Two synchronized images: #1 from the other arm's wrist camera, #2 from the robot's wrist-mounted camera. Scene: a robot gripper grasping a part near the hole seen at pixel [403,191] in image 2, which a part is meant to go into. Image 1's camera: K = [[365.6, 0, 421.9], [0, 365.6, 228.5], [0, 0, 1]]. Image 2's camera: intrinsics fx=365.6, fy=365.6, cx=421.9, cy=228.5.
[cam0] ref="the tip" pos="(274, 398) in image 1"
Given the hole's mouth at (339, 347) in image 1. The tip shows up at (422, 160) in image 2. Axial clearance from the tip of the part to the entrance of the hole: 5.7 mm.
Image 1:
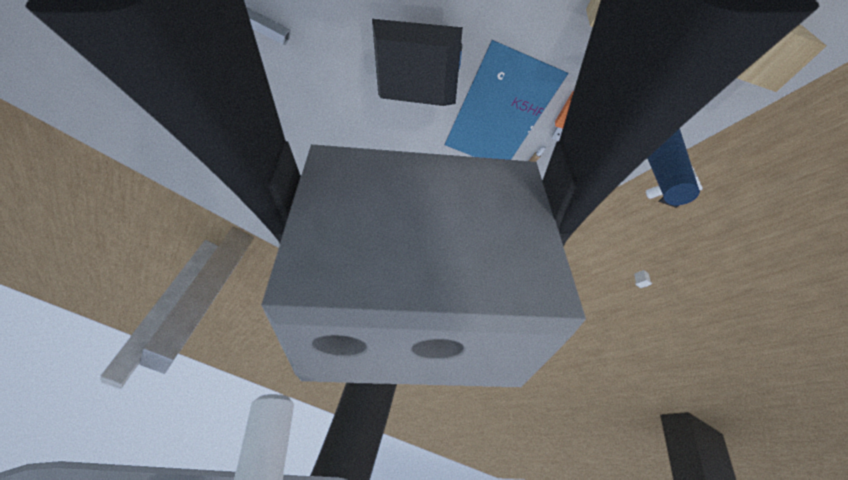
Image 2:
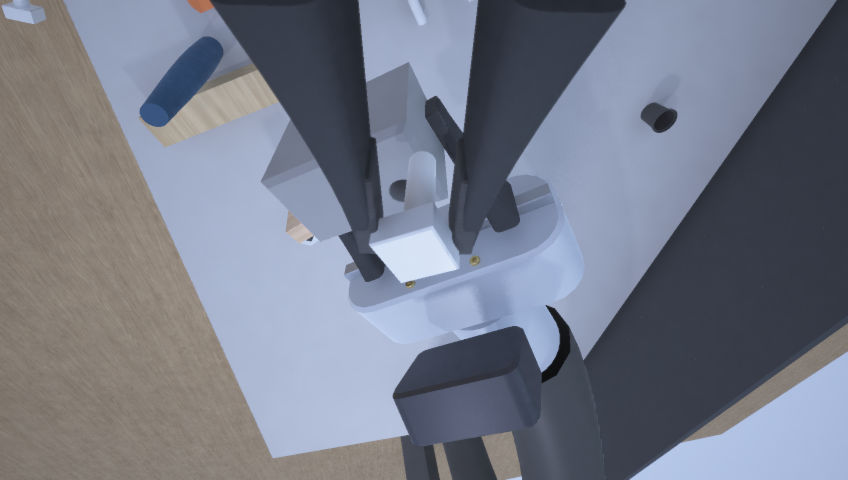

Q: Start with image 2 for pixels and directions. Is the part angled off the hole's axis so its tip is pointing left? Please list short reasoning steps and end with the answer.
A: Tip at (422, 160)
30 mm back along its center line: (417, 235)
If it were straight, that would be at (423, 235)
The difference has a component of 6.5 px left
At about 4.2 px/mm, that's 6.5 / 4.2 = 1.5 mm
Its rear end leans asin(1.5 / 30) = 3° that way, so its tip points right
Answer: No

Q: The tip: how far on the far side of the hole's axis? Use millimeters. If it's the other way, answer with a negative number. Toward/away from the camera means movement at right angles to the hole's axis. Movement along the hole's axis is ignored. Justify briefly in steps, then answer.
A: Image 2: tip at (422, 160), hole at (403, 191)
Image 1: tip at (274, 398), hole at (339, 347)
Let g be the gap along the axis, d the offset away from image 2's camera, and s the offset to the right in image 2
s ≈ 5.8 mm
In image 2 it looks -9.4 mm out along the axis: 0.65 g + 0.76 d - 0.03 s = -9.4
In image 1 it looks 10.4 mm out along the axis: 0.93 g - 0.35 d - 0.12 s = 10.4
Solving: g = 5.6 mm, d = -16.9 mm
Answer: -16.9
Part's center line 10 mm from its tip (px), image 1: (263, 457)
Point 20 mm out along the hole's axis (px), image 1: (320, 478)
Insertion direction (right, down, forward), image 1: [0.00, -0.77, 0.64]
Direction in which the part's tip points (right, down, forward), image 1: [-0.05, -0.78, 0.62]
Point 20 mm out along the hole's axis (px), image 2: (401, 234)
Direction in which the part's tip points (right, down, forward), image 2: [0.05, -0.72, 0.69]
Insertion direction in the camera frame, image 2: [-0.01, -0.72, 0.69]
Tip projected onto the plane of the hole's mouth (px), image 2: (422, 149)
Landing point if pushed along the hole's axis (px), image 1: (281, 368)

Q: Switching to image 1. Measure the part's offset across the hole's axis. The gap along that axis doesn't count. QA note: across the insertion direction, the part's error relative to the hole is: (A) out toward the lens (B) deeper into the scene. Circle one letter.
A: B

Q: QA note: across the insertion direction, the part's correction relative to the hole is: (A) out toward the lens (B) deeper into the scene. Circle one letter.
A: A
